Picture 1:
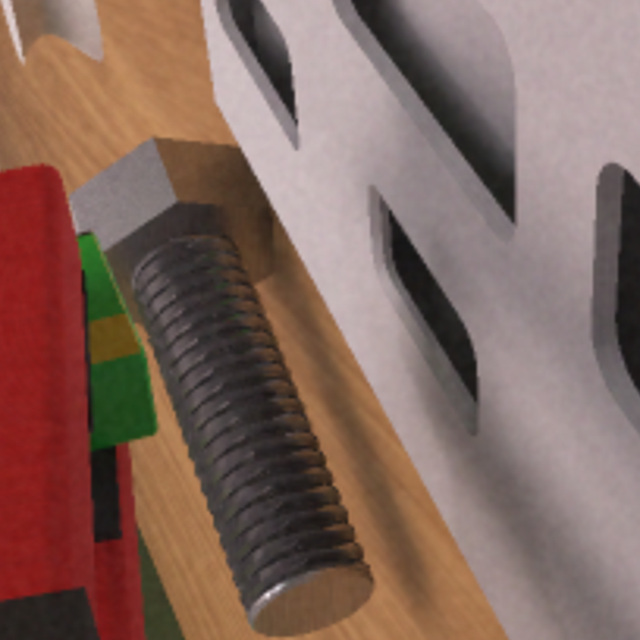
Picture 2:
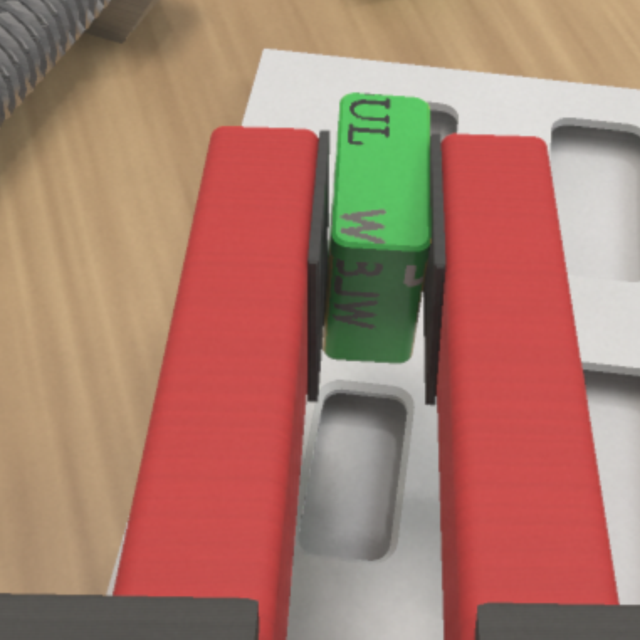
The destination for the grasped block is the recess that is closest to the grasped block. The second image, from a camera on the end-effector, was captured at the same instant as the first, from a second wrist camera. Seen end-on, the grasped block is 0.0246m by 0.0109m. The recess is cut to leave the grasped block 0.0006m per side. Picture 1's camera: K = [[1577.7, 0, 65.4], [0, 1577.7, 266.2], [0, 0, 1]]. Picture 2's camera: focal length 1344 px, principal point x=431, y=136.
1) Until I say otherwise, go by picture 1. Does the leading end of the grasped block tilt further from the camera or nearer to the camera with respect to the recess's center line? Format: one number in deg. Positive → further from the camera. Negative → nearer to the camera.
1.8
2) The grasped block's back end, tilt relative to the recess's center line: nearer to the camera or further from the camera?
Nearer
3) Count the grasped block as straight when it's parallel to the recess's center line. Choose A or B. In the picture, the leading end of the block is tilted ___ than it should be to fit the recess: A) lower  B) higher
A
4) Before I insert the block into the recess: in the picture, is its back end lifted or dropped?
Lifted
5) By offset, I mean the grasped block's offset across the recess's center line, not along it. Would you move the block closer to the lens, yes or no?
Yes
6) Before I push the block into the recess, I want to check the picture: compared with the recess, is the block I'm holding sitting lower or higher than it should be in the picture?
higher
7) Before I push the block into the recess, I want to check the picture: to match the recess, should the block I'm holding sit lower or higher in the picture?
lower
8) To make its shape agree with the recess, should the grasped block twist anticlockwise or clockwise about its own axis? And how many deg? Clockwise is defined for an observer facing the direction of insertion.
5.9° clockwise
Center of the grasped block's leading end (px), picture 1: x=125, y=327
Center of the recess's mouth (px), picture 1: x=420, y=305
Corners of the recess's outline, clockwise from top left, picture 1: x=369, y=184, x=472, y=344, x=474, y=436, x=376, y=272
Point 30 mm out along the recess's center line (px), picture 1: x=126, y=389
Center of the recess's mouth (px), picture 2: x=355, y=466
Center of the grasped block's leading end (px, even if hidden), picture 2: x=369, y=283
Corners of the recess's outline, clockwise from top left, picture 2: x=325, y=383, x=409, y=393, x=388, y=559, x=295, y=548
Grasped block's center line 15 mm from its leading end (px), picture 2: x=379, y=201
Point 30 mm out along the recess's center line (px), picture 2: x=361, y=328
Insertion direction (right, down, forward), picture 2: [-0.06, 0.72, 0.69]
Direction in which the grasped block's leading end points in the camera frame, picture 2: [-0.11, 0.71, 0.69]
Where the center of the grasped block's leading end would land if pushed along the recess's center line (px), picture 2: x=363, y=412
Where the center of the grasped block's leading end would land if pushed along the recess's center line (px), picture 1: x=387, y=253
